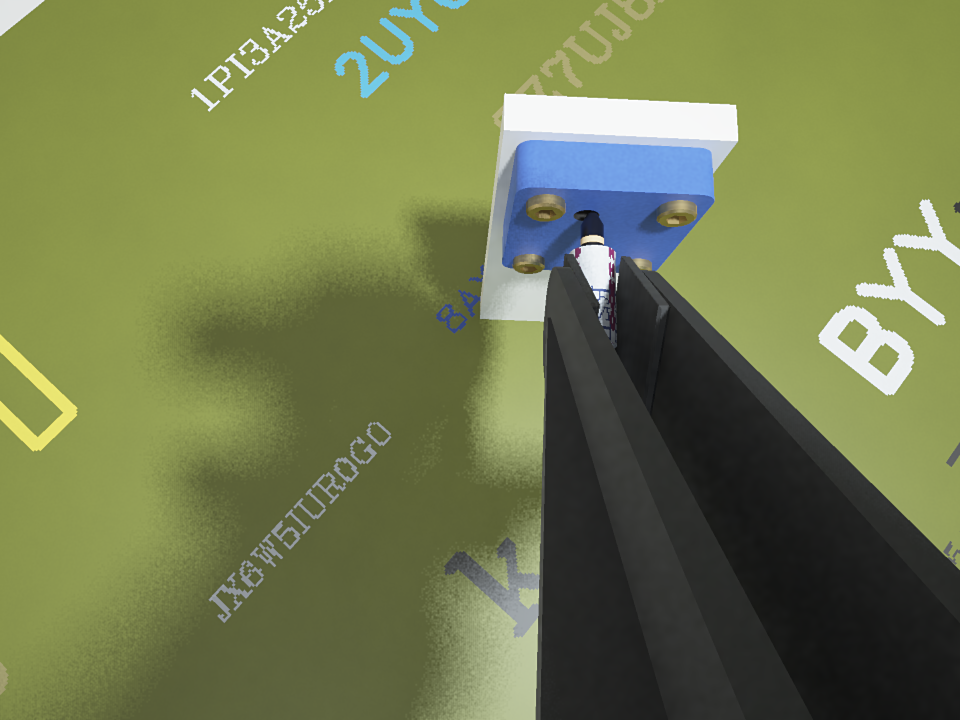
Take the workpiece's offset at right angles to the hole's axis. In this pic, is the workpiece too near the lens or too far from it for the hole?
Too near
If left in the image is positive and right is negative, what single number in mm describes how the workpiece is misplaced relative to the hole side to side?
-1.0 mm
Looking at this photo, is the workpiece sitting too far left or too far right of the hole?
It's sitting too far right.
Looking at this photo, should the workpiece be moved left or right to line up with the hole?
It should be moved left.
